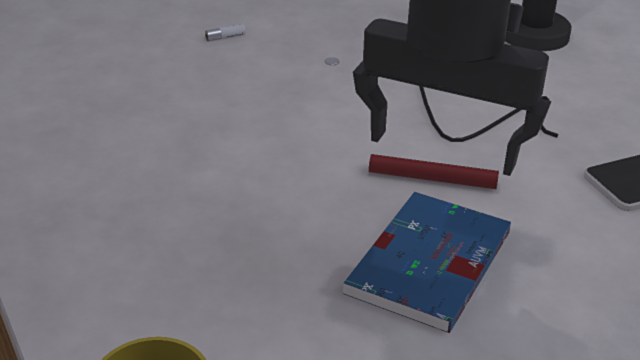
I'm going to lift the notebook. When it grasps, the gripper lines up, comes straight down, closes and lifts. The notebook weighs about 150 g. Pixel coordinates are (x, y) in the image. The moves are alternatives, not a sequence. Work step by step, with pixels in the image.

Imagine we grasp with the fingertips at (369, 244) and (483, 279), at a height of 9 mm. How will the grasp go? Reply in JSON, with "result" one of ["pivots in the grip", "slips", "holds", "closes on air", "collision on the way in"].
Way in: clear.
The fingers overlap it by 4 mm from their tips.
Width at the pads: 97 mm
Once gripped, the pads press on it head-on.
Weight: about 150 g
Center of mass: (430, 256), 11 mm horizontally from the middle of where it's gripped
The pads can hold that.
Answer: {"result": "holds"}

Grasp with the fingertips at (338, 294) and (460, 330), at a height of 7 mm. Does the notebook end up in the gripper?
Way in: clear.
The fingers overlap it by 6 mm from their tips.
They only catch its edge, so the first finger pushes it aside.
Answer: No

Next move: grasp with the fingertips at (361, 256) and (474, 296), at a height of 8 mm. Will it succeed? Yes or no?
Way in: clear.
The fingers overlap it by 5 mm from their tips.
Width at the pads: 96 mm
Once gripped, the pads press on it head-on.
Weight: about 150 g
Center of mass: (430, 256), 31 mm horizontally from the middle of where it's gripped
The pads can hold that.
Answer: Yes

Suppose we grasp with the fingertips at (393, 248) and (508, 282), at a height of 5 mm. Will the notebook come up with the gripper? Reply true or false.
Way in: a finger hits the notebook at (389, 248).
Answer: false

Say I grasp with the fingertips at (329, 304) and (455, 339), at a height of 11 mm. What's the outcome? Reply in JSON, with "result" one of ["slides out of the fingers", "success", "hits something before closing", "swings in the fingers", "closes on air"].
Way in: clear.
Between the pads: nothing. They close 6 mm to the side of it.
Answer: {"result": "closes on air"}

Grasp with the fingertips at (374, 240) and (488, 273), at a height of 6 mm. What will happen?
Way in: clear.
The fingers overlap it by 7 mm from their tips.
Width at the pads: 98 mm
Once gripped, the pads press on it head-on.
Weight: about 150 g
Center of mass: (430, 256), 1 mm horizontally from the middle of where it's gripped
The pads can hold that.
Answer: It's held firmly, and lifts cleanly.
